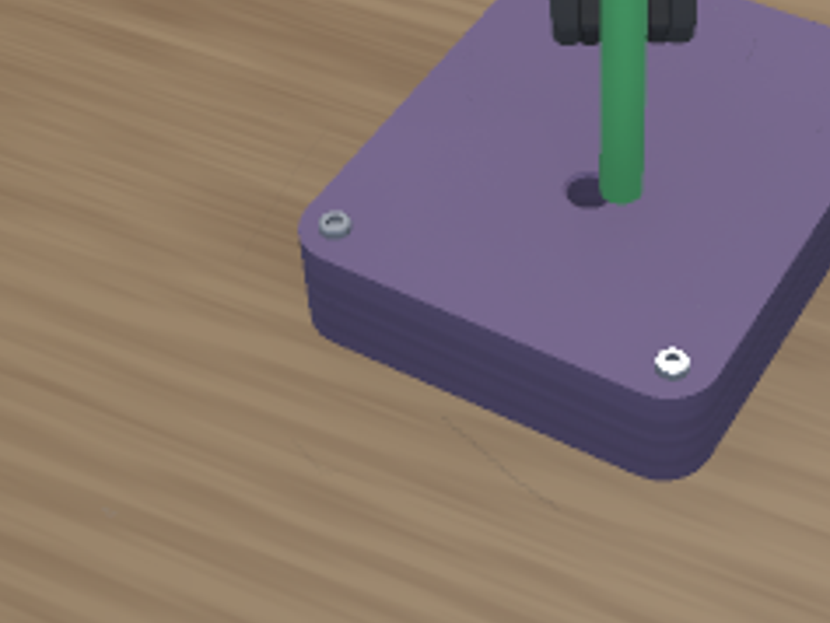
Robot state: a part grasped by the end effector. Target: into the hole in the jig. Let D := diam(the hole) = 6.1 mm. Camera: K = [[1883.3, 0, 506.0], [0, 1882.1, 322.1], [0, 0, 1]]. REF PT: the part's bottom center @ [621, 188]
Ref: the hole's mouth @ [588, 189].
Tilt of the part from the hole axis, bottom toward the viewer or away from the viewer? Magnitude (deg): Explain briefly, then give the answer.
Bottom at [621, 188]
30 mm back along its center line: [623, 13]
If it were straight, that would be at [628, 10]
The difference has a component of 3.0 px toward the viewer
At about 5.24 px/mm, that's 3.0 / 5.24 = 0.6 mm
Its top leans asin(0.6 / 30) = 1° that way, so its bottom points away from the viewer
Answer: Away, 1°
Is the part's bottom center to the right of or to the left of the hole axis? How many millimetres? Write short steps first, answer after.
Bottom at [621, 188], hole at [588, 189]
Gap along the axis ≈ 1.8 mm
Pushed straight in, it lands at [621, 198]
Its miss has a component of 32.3 px to the right
Scale that way ≈ 7.47 px/mm
Offset = 32.3 / 7.47 = 4.3 mm
Answer: Right, 4.3 mm
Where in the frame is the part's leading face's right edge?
[643, 189]
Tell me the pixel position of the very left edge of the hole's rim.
[566, 189]
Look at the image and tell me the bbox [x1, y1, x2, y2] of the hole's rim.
[566, 174, 611, 205]
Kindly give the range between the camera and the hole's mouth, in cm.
25.4 cm
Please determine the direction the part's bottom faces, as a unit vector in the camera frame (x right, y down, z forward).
[0.04, 0.65, 0.76]
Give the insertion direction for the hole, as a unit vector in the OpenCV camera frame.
[0.02, 0.67, 0.74]
